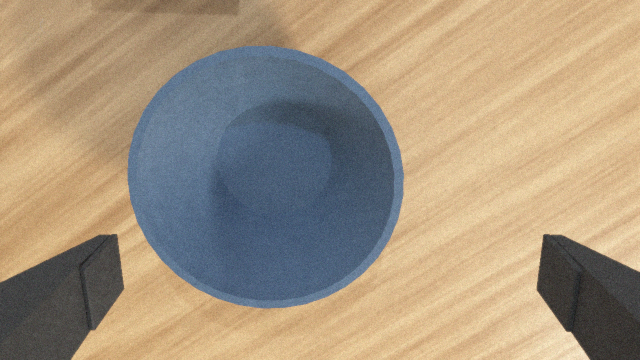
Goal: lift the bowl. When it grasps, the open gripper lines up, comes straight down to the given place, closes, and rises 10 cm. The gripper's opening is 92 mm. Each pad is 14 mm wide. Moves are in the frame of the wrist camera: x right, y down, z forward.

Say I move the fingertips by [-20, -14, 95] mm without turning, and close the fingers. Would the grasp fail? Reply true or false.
true
